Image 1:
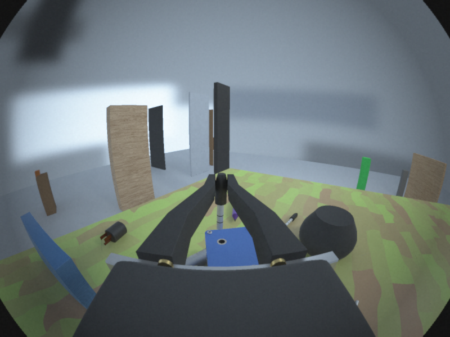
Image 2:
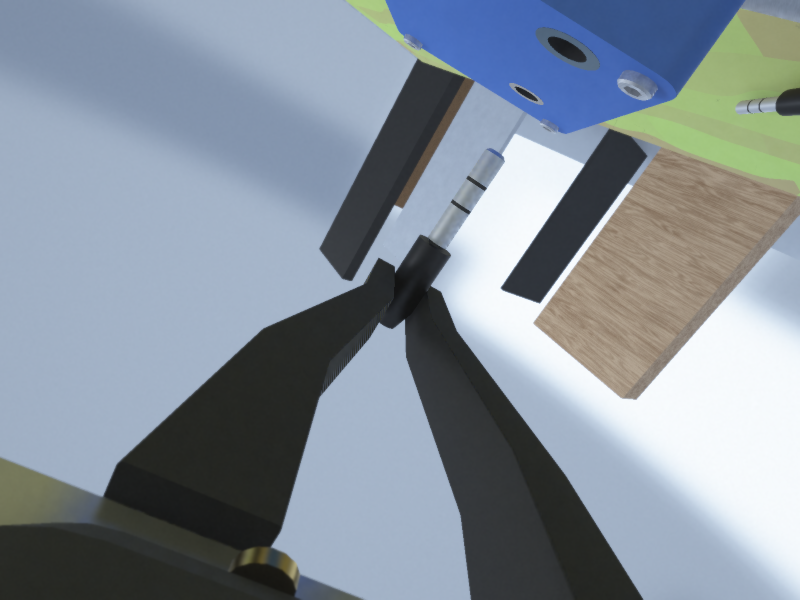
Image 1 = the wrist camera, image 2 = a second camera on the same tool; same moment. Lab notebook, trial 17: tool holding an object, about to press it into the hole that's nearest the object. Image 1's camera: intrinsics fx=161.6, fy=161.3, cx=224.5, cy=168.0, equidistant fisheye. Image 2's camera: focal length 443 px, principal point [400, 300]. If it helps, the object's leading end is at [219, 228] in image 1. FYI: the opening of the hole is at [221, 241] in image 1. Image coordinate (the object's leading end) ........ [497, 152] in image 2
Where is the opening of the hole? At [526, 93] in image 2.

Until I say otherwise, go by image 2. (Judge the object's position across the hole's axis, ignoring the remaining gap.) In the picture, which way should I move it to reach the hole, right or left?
left
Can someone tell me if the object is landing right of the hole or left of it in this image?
It's landing right of it.
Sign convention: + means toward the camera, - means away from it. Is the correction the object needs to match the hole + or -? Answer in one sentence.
The correction is +.
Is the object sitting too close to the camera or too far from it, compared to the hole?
Too far
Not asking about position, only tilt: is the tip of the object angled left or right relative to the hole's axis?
right
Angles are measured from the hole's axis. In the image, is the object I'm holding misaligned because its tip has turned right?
Yes
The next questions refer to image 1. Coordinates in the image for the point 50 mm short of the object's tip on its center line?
[221, 182]
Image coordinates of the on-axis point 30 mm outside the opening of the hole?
[221, 218]
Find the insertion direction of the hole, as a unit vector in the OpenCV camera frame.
[0.00, 0.97, 0.26]
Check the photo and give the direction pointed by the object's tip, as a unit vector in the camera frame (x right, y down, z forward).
[-0.04, 0.97, 0.25]
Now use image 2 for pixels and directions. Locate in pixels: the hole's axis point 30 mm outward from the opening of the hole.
[462, 199]
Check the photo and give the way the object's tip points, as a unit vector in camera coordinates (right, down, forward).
[0.53, -0.79, -0.30]
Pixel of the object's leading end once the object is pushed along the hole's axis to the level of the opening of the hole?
[529, 99]
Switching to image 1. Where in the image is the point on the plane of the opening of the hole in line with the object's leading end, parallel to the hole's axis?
[219, 239]
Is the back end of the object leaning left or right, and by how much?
Right, 2°
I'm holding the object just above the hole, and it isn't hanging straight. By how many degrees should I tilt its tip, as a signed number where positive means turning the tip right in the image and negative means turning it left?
2°
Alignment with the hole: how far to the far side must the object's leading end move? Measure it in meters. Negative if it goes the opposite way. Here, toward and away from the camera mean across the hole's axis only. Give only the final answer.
-0.0030
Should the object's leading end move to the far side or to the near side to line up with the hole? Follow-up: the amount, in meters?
near side, 0.0030 m
